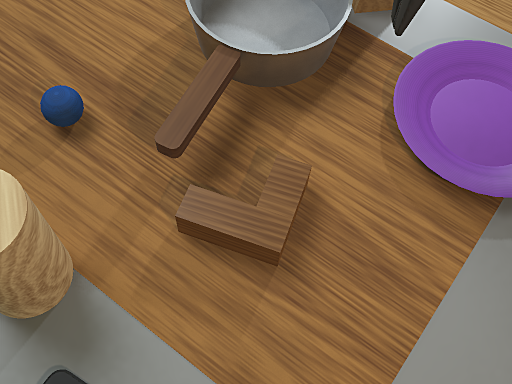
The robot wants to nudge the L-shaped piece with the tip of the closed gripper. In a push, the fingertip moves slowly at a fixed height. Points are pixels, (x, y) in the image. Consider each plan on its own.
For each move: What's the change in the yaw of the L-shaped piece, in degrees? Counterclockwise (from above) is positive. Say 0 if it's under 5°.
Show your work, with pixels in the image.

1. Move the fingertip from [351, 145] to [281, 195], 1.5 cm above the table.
Center of mass: [252, 213]
Looking along the push, its line passes 0.1 cm left of the center of mass.
That leaves almost no lever to turn it.
Answer: 0

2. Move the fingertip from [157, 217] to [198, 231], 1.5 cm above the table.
Center of mass: [252, 213]
Looking along the push, its line passes 3.0 cm right of the center of mass.
Pushing on the right turns it counterclockwise.
Answer: 9

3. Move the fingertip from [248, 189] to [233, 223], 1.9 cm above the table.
Center of mass: [252, 213]
Looking along the push, its line passes 1.0 cm right of the center of mass.
Pushing on the right turns it counterclockwise.
Answer: 16

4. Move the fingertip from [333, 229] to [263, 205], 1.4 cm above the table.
Center of mass: [252, 213]
Looking along the push, its line passes 1.0 cm right of the center of mass.
Pushing on the right turns it counterclockwise.
Answer: 24

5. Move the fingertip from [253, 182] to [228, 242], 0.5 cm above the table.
Center of mass: [252, 213]
Looking along the push, its line passes 1.0 cm right of the center of mass.
Pushing on the right turns it counterclockwise.
Answer: 20
